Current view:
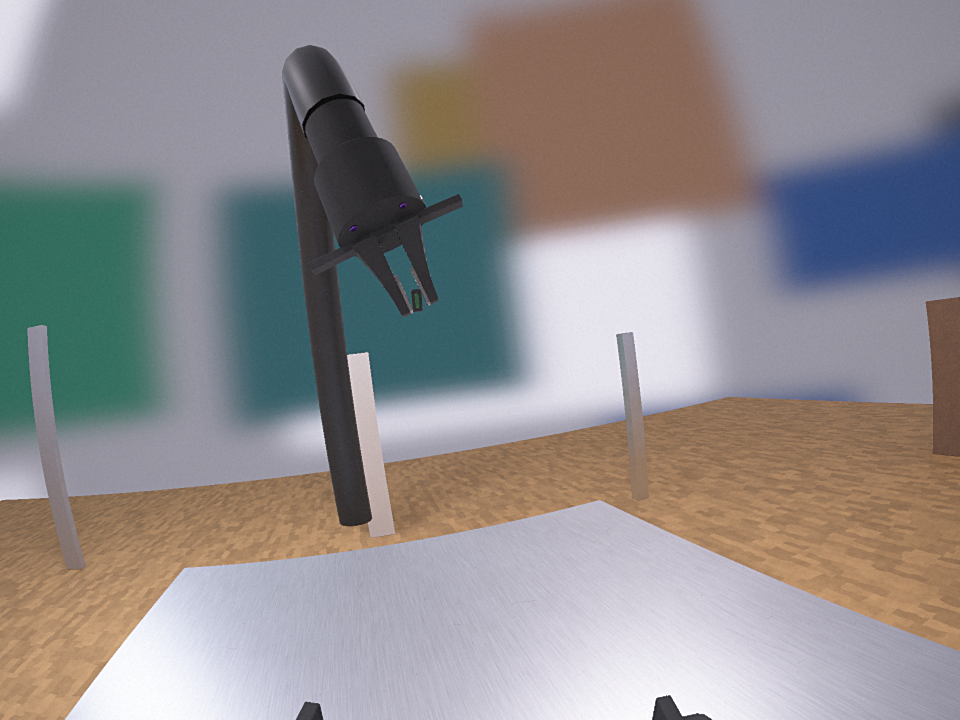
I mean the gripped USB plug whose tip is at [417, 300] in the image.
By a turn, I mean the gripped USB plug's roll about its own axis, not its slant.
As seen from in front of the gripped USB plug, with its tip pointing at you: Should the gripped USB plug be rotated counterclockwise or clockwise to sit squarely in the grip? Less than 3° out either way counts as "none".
Counterclockwise
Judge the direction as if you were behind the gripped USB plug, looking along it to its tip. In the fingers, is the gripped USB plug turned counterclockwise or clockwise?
Counterclockwise
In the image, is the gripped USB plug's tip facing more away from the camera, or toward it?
Toward
